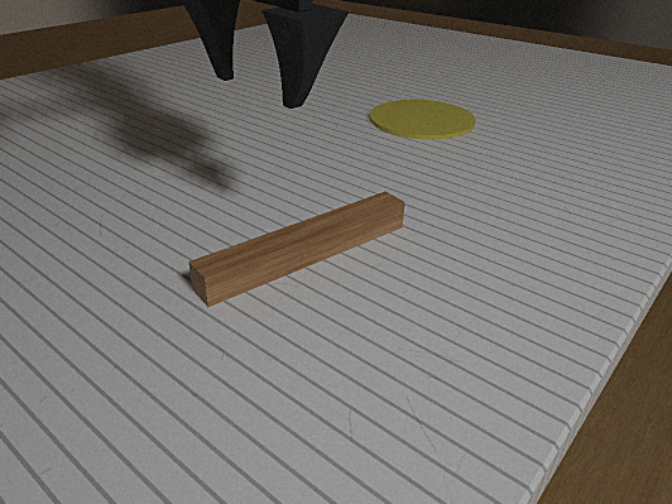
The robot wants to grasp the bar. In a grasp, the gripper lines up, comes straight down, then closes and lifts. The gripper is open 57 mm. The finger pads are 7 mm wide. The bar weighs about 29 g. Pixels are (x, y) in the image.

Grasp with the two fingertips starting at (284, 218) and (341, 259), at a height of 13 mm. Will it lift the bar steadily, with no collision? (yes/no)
yes
